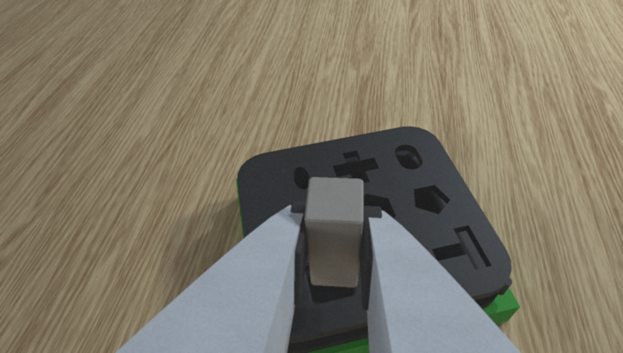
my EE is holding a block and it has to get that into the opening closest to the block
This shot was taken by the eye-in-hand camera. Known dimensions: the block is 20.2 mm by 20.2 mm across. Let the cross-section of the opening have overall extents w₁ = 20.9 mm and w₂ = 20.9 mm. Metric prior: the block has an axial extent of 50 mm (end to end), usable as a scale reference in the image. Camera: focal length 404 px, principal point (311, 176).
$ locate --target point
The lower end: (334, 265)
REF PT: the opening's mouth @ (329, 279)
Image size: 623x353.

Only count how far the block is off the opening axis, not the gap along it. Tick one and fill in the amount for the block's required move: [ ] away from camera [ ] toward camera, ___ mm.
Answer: Away from camera, 3.1 mm
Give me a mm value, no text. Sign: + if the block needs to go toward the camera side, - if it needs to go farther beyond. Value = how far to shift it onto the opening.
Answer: -3.1
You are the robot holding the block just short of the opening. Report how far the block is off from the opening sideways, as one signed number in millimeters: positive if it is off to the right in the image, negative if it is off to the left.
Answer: +2.8 mm
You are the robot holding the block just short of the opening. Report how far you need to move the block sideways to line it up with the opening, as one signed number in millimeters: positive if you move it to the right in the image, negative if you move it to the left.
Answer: -2.8 mm
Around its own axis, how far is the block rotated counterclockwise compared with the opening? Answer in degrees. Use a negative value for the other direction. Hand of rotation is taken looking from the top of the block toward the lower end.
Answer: -17.4
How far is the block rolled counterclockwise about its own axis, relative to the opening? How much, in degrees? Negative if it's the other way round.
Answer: -17.4
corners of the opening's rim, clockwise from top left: (304, 265), (343, 256), (355, 293), (313, 303)
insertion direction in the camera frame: [0.05, 0.65, 0.76]
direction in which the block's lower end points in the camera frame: [0.04, 0.65, 0.75]
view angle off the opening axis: 26.2 degrees
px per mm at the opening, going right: 2.0
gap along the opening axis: 19.2 mm
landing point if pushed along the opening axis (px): (335, 284)
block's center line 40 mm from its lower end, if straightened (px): (334, 214)
